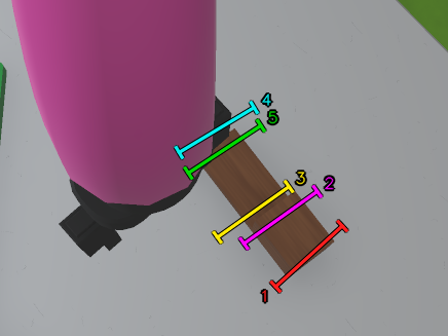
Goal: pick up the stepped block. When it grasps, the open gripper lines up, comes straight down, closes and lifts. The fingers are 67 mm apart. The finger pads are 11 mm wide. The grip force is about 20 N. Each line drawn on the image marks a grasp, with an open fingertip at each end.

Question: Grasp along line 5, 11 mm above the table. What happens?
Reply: It's held firmly, and lifts cleanly.
